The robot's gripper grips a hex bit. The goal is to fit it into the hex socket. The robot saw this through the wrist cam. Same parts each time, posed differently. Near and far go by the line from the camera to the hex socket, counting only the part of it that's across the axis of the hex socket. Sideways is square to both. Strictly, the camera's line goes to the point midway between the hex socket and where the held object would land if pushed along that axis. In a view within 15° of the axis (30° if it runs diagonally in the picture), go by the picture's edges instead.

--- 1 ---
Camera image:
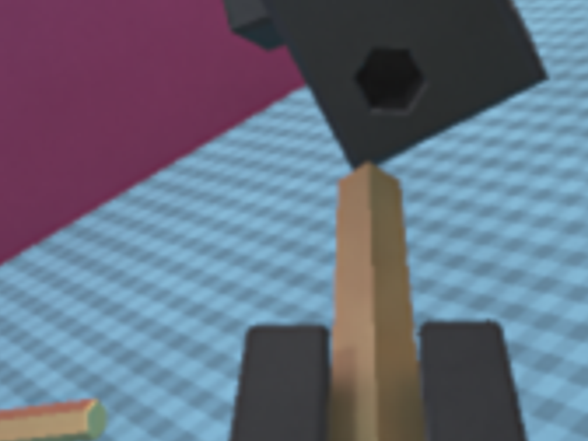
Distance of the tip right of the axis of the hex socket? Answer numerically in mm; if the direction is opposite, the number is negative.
-3.0
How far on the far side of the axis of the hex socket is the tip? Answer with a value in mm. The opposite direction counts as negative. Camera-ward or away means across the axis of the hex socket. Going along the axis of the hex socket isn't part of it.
10.5
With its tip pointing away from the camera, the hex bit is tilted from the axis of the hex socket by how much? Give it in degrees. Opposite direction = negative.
1
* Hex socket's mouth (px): (390, 81)
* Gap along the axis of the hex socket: 12.8 mm

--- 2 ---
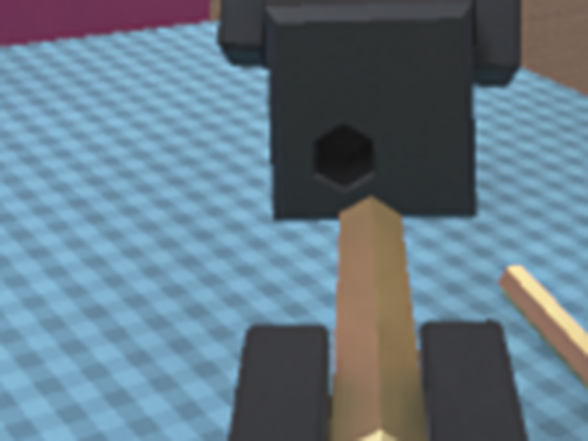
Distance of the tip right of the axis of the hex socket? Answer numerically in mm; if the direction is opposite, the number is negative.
3.6
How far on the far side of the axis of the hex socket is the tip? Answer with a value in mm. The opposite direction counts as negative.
-0.7
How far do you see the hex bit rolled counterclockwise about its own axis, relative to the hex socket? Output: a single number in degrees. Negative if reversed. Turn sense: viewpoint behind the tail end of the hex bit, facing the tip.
-4
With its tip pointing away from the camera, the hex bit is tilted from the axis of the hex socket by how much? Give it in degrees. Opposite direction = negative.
9
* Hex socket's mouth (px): (343, 157)
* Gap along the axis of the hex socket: 22.9 mm

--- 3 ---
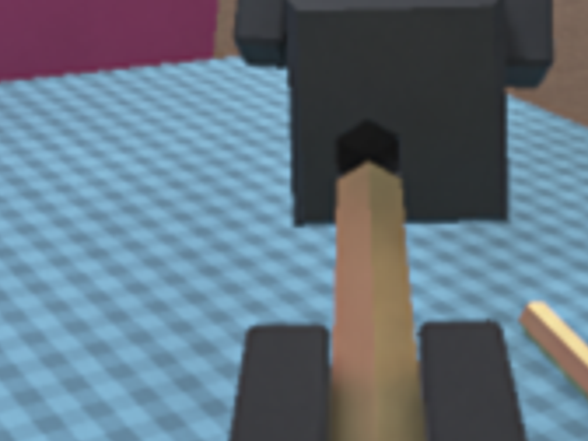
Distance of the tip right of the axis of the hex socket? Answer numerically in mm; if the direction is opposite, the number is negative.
0.0
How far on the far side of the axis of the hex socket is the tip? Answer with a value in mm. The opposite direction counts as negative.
0.0
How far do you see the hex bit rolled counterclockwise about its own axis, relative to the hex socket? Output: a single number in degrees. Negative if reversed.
0
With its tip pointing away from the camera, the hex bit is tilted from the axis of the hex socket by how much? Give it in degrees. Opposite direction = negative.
0
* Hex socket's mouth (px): (368, 156)
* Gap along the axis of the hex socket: 12.8 mm

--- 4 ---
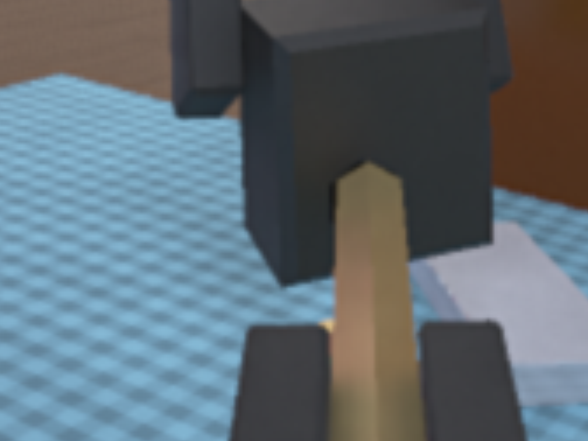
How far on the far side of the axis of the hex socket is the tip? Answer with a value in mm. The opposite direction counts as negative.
-1.2
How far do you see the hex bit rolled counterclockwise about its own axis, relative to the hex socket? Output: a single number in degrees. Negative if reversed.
0
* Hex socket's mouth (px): (363, 199)
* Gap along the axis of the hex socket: 2.6 mm

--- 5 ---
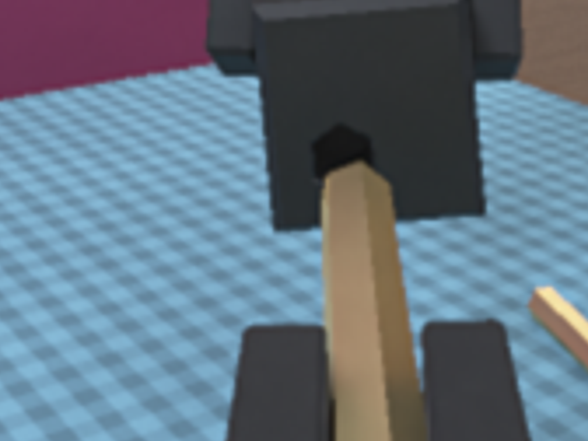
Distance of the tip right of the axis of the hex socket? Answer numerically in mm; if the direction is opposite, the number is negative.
1.7
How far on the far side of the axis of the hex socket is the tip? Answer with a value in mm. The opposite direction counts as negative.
-1.4
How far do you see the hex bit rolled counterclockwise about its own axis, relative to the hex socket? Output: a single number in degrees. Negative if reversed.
-14
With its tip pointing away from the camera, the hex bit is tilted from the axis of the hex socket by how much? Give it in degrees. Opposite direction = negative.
0
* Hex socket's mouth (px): (342, 159)
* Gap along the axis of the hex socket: 14.5 mm
